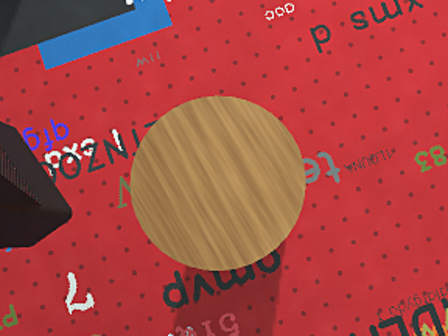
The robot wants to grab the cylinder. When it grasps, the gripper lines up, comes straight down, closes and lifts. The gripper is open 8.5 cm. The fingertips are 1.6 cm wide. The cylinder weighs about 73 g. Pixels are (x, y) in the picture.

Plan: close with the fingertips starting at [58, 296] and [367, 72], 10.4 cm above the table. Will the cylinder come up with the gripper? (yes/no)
yes
